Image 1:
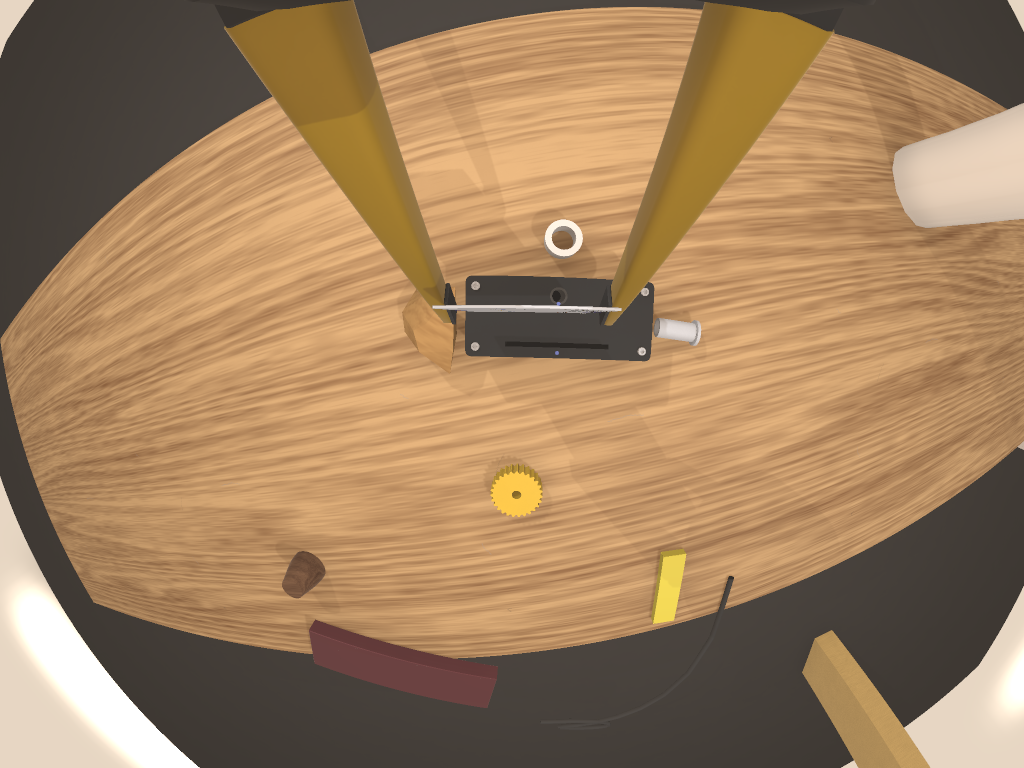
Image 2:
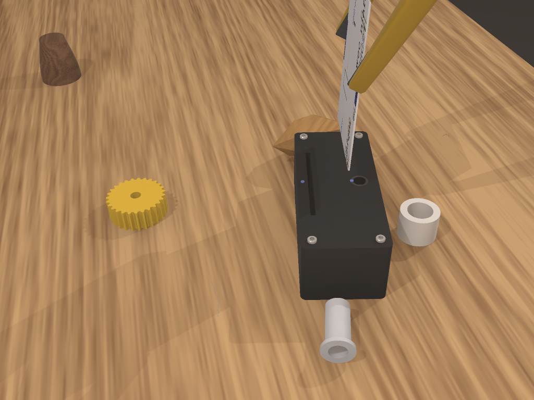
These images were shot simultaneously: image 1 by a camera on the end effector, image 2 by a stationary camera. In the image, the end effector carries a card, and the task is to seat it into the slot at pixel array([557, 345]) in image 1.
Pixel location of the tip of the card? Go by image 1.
[529, 311]
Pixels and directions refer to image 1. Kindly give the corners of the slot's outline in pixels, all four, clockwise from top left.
[505, 341], [608, 344], [608, 349], [505, 346]
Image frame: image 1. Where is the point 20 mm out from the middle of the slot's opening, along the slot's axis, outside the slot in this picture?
[560, 350]
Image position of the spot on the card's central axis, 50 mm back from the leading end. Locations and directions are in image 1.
[528, 309]
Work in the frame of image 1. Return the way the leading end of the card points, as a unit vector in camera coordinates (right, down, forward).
[0.04, -0.17, 0.98]
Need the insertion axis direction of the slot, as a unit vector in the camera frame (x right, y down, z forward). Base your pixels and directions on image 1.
[0.03, -0.22, 0.98]
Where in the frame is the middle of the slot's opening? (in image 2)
[310, 181]
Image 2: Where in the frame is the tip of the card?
[343, 142]
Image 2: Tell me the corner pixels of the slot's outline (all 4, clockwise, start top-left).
[305, 152], [310, 152], [315, 215], [310, 215]
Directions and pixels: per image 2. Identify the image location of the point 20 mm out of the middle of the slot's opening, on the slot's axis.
[311, 150]
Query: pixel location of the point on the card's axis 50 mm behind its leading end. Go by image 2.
[353, 55]
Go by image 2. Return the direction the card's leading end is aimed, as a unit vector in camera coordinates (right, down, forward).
[-0.02, 0.79, 0.62]
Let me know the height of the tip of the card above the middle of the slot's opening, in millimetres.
14.8 mm
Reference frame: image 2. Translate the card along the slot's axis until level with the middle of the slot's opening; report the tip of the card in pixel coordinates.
[341, 164]
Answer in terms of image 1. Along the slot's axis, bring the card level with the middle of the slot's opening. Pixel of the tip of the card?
[529, 310]
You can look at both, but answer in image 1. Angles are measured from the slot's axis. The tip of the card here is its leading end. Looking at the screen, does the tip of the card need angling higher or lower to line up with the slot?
Higher
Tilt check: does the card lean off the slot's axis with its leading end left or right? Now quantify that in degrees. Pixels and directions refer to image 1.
Right, 1°
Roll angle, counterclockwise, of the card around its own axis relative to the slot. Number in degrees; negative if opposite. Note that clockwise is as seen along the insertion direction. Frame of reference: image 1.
1
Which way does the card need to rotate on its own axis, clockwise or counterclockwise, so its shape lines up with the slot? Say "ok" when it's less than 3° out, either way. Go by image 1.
ok
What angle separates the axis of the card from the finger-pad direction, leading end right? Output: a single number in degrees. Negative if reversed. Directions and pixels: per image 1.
1
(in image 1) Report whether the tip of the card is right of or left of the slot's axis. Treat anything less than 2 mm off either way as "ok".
Left
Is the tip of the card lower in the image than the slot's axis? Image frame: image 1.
No
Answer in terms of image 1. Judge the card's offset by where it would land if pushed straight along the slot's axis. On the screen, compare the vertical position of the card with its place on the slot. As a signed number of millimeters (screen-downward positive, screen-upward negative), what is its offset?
-18.5 mm
